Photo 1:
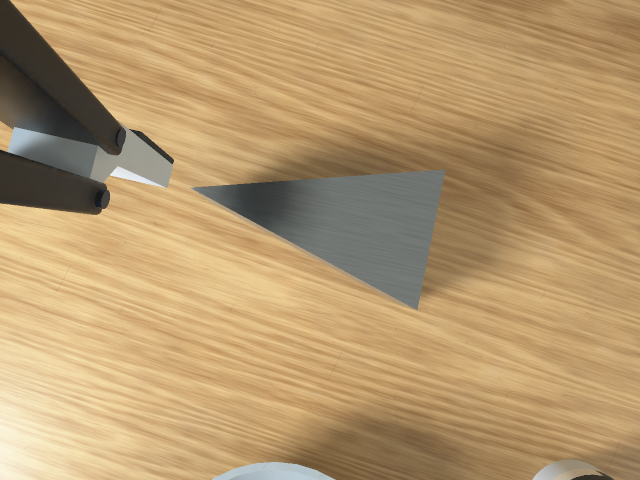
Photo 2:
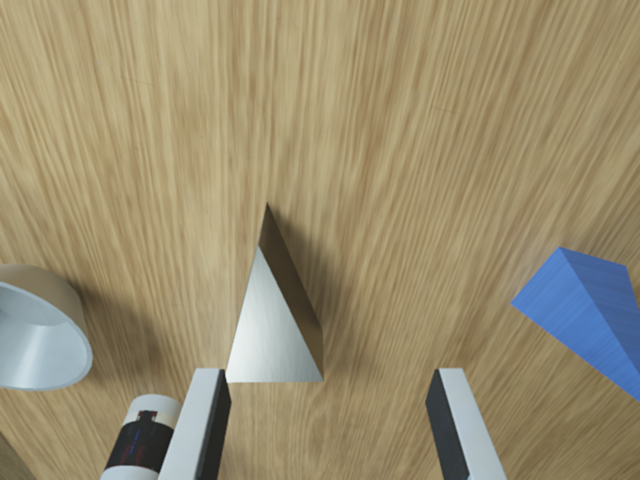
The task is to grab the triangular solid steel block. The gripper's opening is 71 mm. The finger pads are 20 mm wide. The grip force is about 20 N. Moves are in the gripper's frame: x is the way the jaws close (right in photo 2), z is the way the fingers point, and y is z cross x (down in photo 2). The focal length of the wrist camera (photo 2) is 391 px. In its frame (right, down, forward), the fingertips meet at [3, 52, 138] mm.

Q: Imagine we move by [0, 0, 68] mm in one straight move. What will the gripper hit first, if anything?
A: Nothing
